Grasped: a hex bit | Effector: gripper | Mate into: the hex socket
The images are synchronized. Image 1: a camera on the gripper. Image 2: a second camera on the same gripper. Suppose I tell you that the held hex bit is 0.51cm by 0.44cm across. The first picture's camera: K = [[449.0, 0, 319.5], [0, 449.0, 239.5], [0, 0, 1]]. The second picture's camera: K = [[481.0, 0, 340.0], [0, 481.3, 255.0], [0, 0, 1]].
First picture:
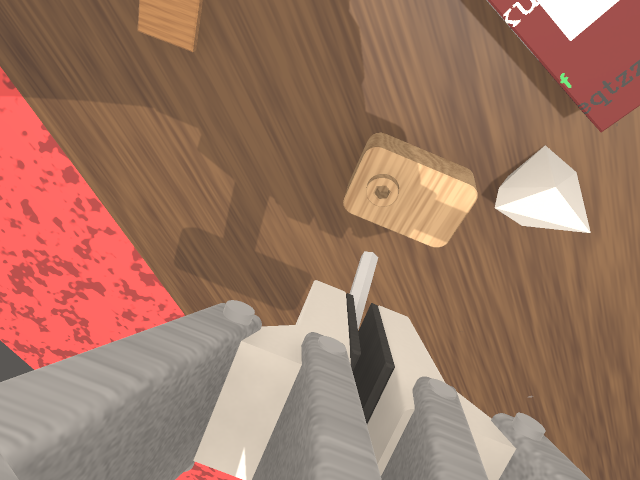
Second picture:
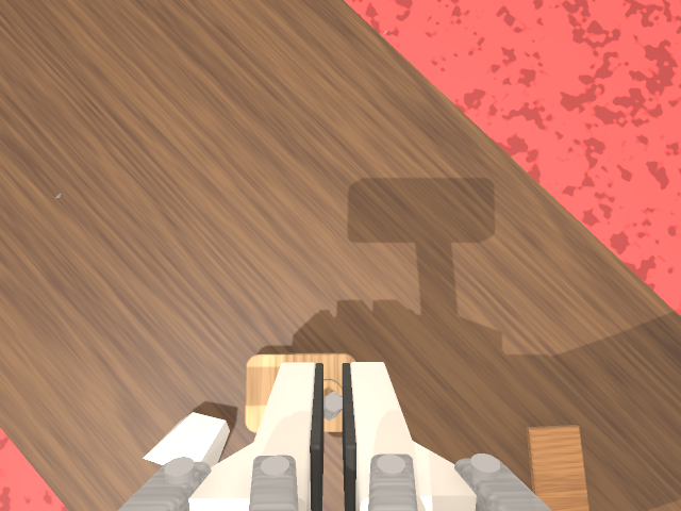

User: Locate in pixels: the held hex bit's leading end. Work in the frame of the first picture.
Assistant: (369, 256)
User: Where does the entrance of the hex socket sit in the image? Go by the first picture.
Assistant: (382, 193)
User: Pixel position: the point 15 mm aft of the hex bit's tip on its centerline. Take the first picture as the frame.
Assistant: (358, 296)
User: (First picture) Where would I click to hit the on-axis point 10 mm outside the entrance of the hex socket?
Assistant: (380, 206)
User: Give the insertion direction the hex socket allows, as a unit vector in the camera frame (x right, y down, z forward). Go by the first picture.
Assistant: [0.18, -0.55, 0.81]
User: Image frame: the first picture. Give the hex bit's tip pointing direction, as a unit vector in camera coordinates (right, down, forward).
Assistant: [0.28, -0.68, 0.67]
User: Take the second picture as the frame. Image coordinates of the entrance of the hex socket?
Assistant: (327, 395)
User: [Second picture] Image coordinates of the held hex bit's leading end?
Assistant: (329, 412)
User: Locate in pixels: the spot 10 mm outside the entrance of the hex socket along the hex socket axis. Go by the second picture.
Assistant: (327, 399)
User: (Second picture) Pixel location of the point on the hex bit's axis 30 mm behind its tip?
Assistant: (332, 403)
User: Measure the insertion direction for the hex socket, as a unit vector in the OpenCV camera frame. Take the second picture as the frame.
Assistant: [-0.02, 0.17, 0.99]
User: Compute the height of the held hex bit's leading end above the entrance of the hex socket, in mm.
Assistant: 40 mm
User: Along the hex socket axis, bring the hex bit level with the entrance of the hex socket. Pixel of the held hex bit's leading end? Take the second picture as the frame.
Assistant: (330, 396)
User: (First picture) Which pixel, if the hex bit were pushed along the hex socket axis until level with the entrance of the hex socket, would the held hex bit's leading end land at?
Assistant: (380, 191)
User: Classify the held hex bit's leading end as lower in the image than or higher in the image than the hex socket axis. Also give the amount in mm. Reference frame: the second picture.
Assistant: 0 mm
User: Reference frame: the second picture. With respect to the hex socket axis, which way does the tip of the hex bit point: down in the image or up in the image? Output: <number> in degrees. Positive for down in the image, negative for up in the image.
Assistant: 12
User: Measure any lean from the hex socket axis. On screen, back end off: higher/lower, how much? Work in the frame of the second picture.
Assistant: Higher, 12°
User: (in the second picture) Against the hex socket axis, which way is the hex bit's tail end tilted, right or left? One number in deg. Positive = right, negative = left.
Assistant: 2
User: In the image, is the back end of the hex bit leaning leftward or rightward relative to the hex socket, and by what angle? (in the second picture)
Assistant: Rightward, 2°
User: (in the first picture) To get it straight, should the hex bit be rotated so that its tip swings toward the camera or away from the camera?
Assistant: Away from the camera
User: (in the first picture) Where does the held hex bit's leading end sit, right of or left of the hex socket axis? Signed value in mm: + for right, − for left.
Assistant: -1
